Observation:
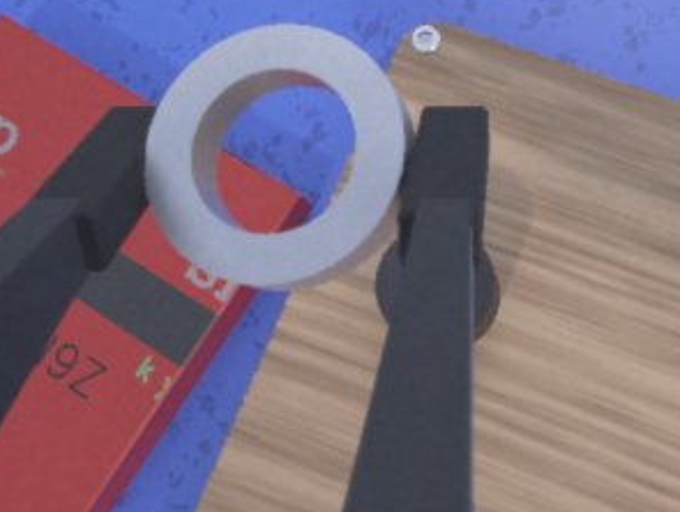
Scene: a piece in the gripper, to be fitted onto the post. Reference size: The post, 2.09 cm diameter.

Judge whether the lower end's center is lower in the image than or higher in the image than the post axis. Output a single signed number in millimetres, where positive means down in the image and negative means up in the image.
-10.3
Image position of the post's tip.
[434, 283]
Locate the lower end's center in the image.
[294, 163]
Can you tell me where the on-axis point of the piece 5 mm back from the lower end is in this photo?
[281, 155]
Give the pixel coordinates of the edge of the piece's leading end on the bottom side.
[285, 290]
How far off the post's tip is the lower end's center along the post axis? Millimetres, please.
Unclear when looking along the axis: probably 29 to 47 mm. A side view would help.
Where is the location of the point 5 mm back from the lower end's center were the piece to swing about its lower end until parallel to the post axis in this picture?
[284, 153]
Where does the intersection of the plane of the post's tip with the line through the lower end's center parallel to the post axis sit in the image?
[357, 224]
